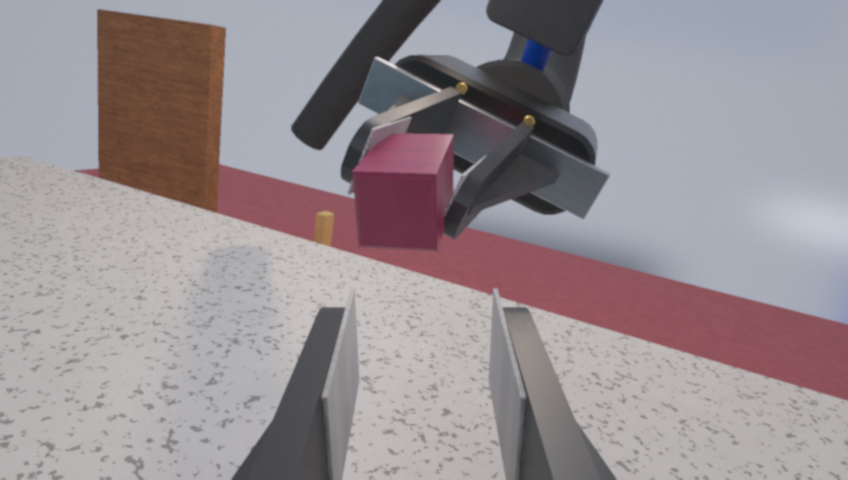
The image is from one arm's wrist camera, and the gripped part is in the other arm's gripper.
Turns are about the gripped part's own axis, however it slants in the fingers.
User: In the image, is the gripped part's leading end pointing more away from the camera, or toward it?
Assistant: toward

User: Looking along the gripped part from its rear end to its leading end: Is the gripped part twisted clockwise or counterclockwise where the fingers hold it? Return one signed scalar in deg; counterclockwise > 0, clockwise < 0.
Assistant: -23

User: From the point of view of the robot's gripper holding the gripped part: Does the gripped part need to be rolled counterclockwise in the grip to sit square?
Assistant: yes
